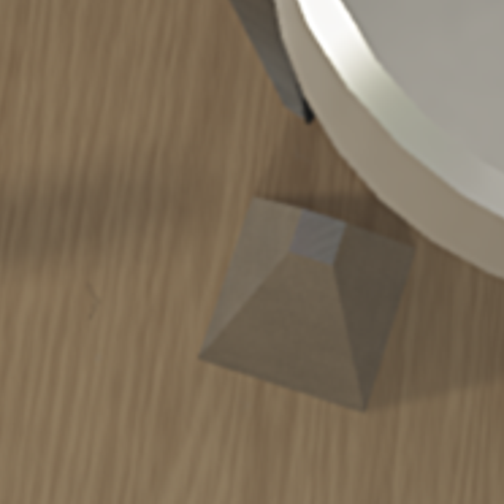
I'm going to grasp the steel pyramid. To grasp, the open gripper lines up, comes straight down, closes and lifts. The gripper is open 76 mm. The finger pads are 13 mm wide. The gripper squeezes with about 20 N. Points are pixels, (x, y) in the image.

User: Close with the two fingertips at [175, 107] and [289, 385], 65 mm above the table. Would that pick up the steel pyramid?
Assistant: No
